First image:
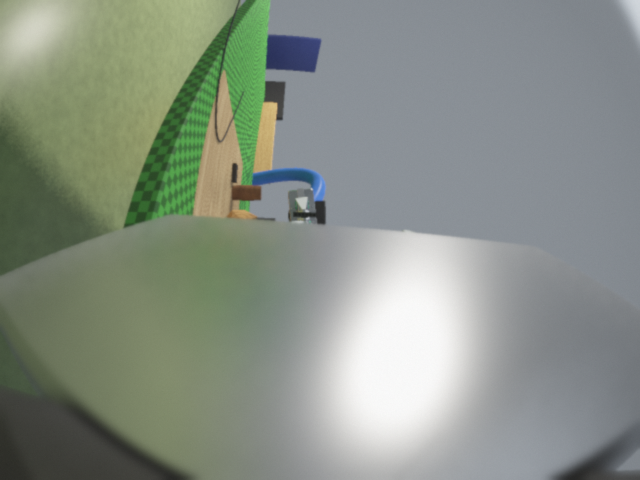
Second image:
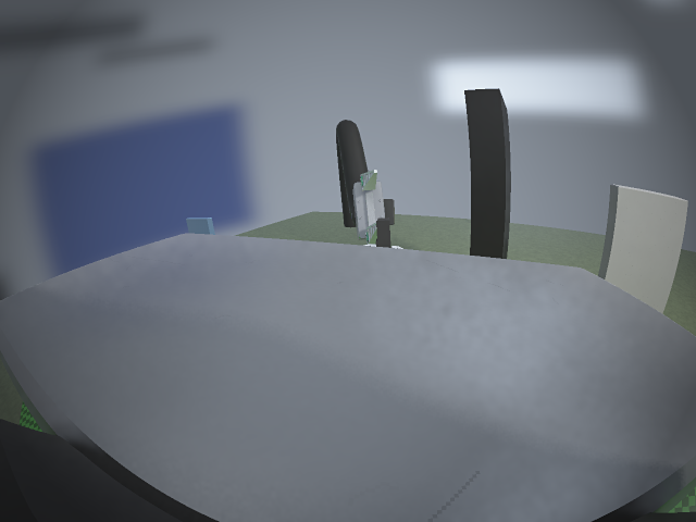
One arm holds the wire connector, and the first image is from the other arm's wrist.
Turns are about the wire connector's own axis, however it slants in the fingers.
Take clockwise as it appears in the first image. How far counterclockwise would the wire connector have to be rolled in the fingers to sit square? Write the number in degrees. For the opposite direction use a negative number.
+8
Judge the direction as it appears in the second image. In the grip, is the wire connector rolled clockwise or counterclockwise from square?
Counterclockwise
